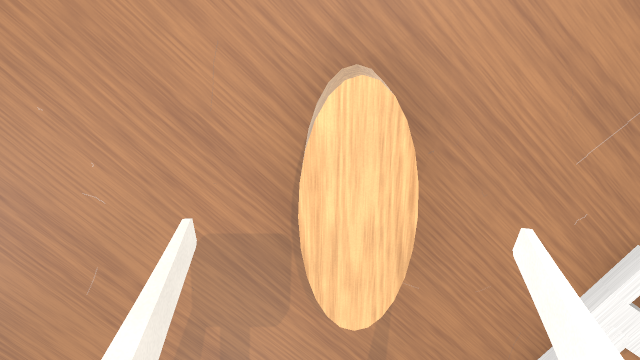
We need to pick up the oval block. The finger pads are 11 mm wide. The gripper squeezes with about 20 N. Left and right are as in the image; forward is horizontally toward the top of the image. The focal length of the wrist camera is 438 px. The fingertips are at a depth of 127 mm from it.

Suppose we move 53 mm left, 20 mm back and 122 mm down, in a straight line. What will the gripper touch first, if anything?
The oval block

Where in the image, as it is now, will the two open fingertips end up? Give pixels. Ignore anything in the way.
(165, 160) and (329, 164)

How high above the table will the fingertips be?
-2 mm
